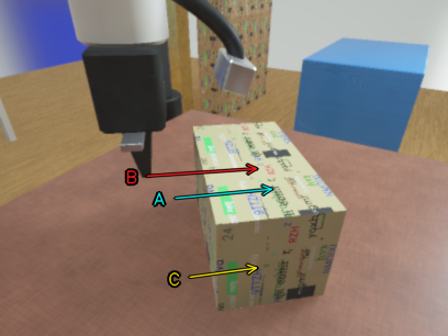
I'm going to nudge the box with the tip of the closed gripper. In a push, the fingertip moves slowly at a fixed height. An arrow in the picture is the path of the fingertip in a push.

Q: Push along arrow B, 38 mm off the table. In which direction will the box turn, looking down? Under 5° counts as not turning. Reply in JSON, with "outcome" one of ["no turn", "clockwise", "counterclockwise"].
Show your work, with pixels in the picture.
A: The push goes from [146, 176] to [256, 168].
In the picture, it goes mostly right.
The center of mass is at [250, 201].
The push's line passes above the center of mass.
Pushing right, above the center of mass, turns it clockwise.
Answer: {"outcome": "clockwise"}
